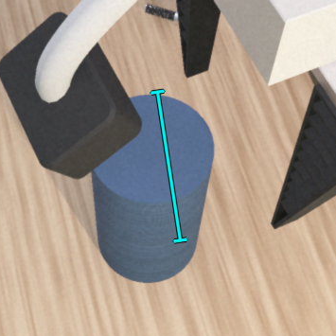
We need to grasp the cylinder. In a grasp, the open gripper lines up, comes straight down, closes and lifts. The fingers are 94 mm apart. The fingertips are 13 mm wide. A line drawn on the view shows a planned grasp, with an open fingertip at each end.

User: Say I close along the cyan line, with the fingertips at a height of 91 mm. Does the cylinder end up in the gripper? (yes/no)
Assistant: yes
